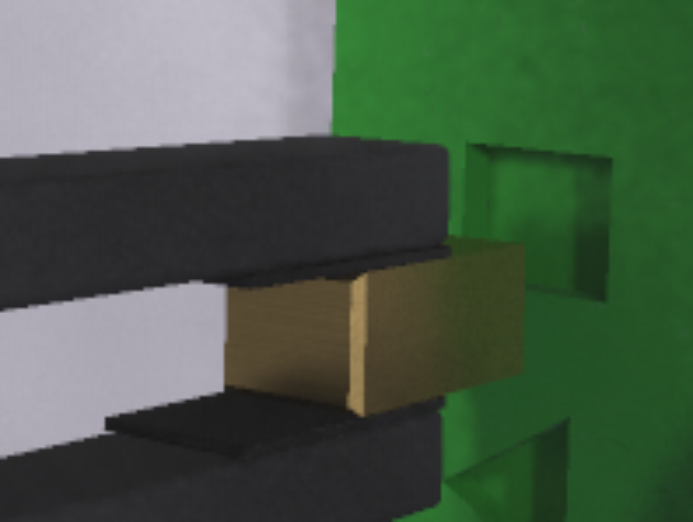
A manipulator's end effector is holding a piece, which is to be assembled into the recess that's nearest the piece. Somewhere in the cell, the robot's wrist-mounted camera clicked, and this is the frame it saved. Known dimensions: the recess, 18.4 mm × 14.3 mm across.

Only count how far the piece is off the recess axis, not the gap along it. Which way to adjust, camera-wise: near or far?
Near.
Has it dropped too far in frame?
Yes
